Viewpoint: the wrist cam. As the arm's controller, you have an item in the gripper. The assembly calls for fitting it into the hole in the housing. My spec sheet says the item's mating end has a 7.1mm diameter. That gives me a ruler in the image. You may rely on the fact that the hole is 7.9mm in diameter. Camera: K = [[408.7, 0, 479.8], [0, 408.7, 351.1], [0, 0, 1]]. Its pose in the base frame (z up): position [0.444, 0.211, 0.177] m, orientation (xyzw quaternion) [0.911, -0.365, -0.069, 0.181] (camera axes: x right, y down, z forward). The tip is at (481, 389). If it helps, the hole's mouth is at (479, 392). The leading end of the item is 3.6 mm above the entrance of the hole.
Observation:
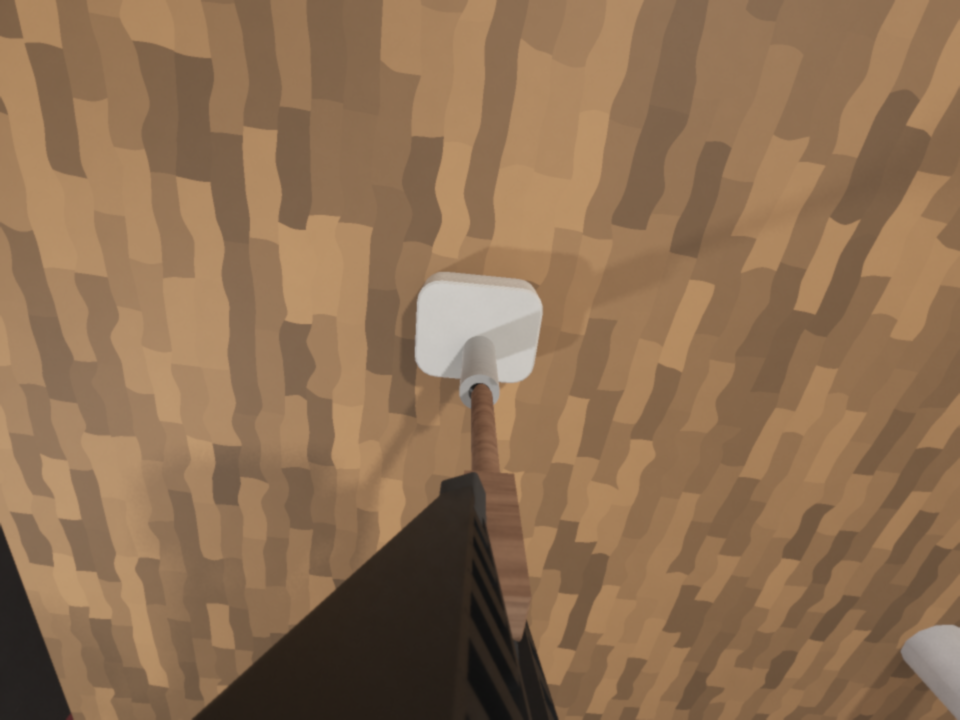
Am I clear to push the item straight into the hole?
No. Swing the item's tail end 2° towards the camera, pivoting on its tip. Move the item 0.7 mm left and 3.2 mm away from the camera. Then guide it straight in.

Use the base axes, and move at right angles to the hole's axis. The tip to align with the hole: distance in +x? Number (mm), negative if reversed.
-2.7

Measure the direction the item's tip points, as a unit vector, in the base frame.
[0.02, 0.04, -1.00]

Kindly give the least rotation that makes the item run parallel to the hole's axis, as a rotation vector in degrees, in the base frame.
[-2, 1, 0]

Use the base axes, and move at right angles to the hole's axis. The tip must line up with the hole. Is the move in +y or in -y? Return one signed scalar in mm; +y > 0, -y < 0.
-1.9

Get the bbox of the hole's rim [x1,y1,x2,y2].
[468, 382, 490, 402]

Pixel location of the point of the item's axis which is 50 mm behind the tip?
(486, 498)

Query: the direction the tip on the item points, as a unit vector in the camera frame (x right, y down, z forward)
[-0.02, -0.42, 0.91]

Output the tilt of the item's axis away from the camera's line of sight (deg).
30°

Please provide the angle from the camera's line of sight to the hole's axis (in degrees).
28°

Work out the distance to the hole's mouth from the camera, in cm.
14.4 cm

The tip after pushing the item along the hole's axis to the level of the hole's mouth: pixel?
(481, 384)

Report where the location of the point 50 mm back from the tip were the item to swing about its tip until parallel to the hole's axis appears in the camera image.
(483, 491)

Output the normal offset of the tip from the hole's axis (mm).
3.3 mm
